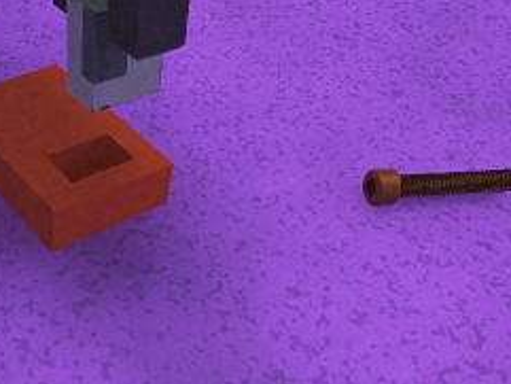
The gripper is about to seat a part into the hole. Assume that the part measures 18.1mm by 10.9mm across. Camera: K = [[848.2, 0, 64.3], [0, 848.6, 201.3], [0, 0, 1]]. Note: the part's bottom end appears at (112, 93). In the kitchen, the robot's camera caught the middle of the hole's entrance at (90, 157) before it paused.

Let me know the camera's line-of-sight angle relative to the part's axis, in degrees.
61 degrees
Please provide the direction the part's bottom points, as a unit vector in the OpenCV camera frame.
[-0.01, 0.81, 0.59]
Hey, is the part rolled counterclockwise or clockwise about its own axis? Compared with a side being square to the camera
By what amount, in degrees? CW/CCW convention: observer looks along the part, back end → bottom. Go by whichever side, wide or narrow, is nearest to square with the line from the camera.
Counterclockwise, 36 degrees
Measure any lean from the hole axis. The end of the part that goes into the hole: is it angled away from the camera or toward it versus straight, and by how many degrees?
Toward the camera, 5°
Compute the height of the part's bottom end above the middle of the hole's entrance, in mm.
20.2 mm
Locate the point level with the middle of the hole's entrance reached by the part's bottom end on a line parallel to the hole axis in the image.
(104, 163)
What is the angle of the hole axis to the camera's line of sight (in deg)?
52 degrees
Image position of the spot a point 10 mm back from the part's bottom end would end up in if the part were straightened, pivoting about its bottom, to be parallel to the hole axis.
(117, 55)
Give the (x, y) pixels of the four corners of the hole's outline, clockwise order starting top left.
(44, 156), (107, 133), (135, 158), (72, 183)
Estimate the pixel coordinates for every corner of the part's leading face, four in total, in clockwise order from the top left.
(70, 93), (130, 75), (155, 92), (93, 112)
